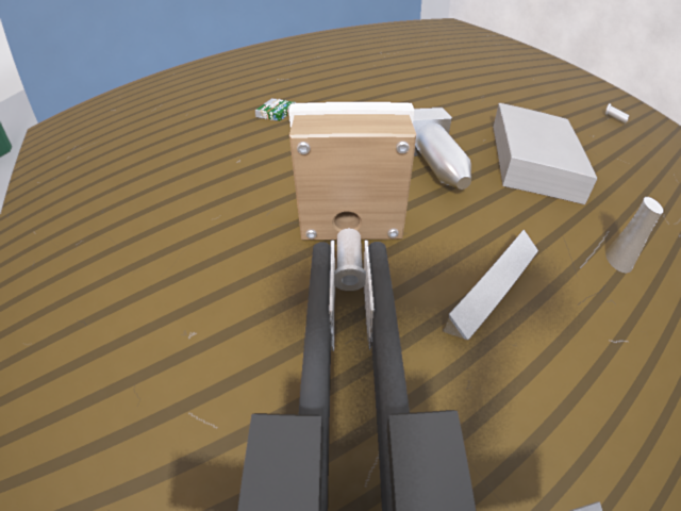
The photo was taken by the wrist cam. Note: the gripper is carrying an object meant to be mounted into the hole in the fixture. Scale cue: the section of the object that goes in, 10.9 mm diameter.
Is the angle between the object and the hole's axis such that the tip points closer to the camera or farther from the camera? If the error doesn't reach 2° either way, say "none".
none

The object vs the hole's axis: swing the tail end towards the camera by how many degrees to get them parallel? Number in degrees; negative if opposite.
0
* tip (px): (348, 237)
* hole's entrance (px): (347, 222)
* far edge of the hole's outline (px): (347, 231)
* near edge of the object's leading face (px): (348, 228)
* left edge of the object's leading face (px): (337, 237)
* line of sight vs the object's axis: 45°
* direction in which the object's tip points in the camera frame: [0.00, -0.74, 0.67]
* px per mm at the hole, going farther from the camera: 1.5
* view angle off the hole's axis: 43°
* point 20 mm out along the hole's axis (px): (347, 252)
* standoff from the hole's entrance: 10.0 mm
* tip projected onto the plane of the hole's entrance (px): (348, 222)
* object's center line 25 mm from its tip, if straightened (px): (349, 279)
